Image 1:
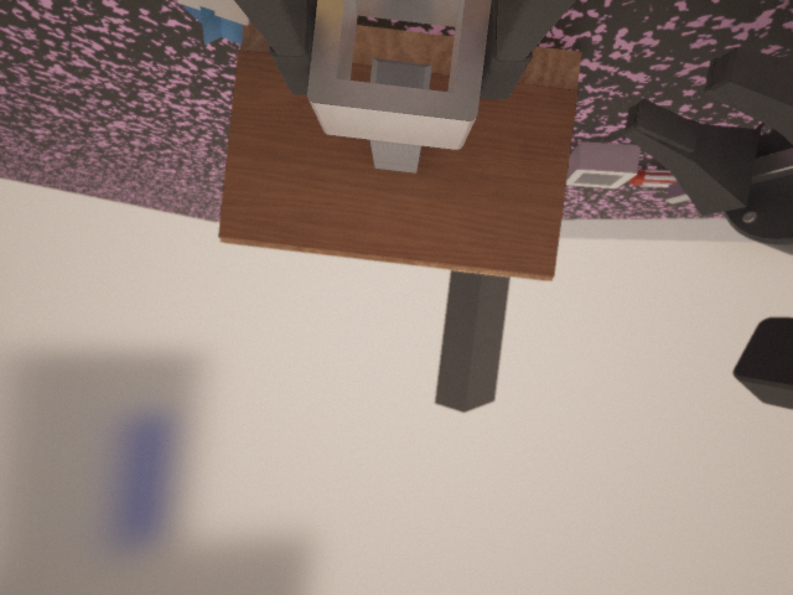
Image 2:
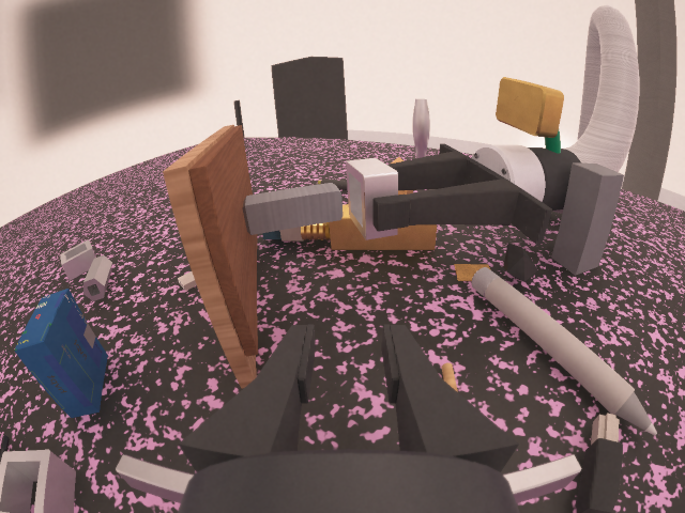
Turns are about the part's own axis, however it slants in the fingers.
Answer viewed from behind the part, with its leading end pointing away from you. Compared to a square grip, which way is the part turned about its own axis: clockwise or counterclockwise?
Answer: clockwise
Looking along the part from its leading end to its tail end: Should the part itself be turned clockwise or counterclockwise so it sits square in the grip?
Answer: clockwise
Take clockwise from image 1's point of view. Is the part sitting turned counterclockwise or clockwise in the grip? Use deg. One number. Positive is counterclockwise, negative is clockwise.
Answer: -5
